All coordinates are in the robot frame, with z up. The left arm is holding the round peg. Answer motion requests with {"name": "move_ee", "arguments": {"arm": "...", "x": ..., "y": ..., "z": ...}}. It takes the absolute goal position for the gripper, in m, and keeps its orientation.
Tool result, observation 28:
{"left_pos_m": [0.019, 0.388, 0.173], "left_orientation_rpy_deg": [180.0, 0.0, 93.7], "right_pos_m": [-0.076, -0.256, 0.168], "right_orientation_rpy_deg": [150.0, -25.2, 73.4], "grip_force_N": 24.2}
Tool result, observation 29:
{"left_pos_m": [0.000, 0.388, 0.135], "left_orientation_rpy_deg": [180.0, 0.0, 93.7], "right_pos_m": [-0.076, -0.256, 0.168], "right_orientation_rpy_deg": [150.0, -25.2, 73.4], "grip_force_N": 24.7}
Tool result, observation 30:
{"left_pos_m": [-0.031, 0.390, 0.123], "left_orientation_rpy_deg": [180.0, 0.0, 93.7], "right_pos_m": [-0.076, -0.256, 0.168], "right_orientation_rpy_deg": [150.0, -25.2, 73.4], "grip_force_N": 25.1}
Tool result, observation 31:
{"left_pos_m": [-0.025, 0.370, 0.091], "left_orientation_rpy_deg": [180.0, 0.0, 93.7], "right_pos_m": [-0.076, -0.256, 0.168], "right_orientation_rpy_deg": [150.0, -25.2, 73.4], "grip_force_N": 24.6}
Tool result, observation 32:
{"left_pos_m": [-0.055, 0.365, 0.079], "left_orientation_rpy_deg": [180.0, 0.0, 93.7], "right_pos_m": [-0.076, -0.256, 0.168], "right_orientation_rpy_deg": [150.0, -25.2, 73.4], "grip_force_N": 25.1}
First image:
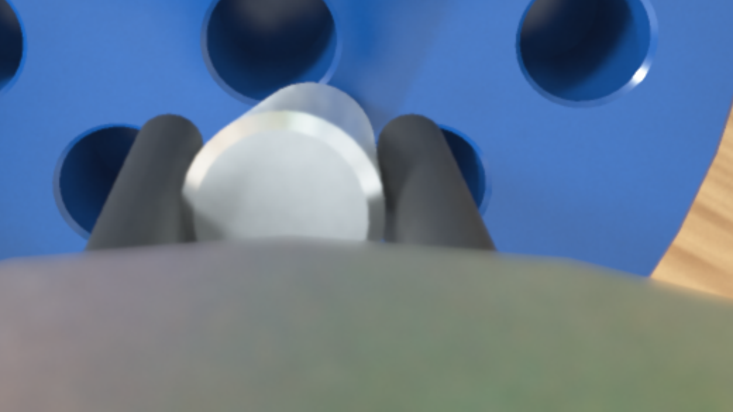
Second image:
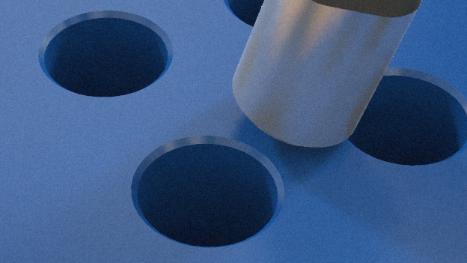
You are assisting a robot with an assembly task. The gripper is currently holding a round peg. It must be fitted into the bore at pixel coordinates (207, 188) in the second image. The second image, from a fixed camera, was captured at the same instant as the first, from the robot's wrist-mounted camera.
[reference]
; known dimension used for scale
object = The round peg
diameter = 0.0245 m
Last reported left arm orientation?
[180.0, 0.0, 93.7]
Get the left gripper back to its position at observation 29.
{"name": "move_ee", "arguments": {"arm": "left", "x": 0.000, "y": 0.388, "z": 0.135}}
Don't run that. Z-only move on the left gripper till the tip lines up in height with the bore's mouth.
{"name": "move_ee", "arguments": {"arm": "left", "x": -0.055, "y": 0.365, "z": 0.076}}
